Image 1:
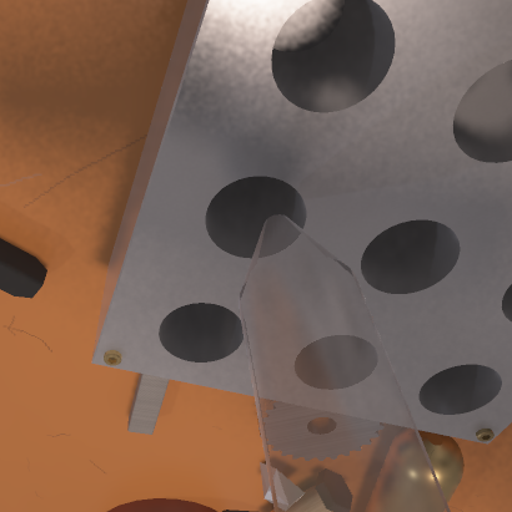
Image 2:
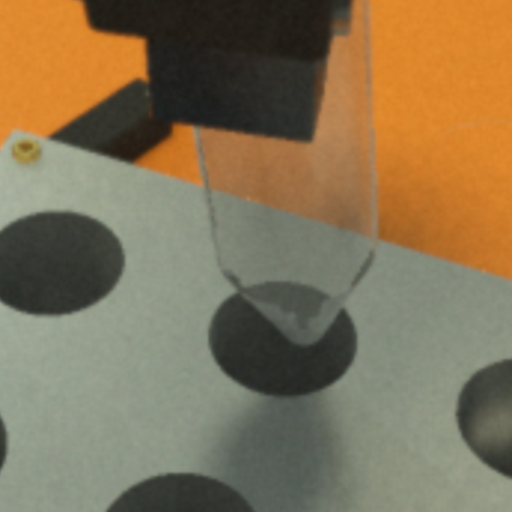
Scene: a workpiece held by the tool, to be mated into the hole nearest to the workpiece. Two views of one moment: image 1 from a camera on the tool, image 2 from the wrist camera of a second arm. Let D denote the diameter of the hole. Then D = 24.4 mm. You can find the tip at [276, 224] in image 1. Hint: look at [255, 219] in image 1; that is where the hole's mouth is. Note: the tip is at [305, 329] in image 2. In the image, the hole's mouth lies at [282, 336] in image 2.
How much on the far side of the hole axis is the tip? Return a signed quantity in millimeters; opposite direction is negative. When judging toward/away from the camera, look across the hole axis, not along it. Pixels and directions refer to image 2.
-3.8
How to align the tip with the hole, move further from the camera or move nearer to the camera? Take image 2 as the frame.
further
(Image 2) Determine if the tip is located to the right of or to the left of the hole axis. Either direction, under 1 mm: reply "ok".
right
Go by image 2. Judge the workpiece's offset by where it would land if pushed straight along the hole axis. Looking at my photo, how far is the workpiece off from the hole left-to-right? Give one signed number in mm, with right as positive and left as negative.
+3.5 mm
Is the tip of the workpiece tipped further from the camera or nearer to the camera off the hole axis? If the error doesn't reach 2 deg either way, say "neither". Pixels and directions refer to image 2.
further
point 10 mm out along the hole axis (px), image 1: [260, 244]
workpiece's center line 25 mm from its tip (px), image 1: [301, 311]
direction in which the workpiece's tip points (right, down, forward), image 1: [-0.05, -0.66, 0.75]
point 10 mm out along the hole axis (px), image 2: [286, 296]
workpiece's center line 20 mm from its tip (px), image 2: [296, 247]
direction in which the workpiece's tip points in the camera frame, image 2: [0.12, 0.63, 0.77]
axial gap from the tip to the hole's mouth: 6.8 mm
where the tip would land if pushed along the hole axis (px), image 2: [302, 357]
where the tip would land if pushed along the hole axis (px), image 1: [272, 207]
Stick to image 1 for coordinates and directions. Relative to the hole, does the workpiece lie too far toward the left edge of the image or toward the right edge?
It lies too far toward the right edge.
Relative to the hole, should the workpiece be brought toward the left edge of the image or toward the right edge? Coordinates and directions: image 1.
It should be brought toward the left edge.
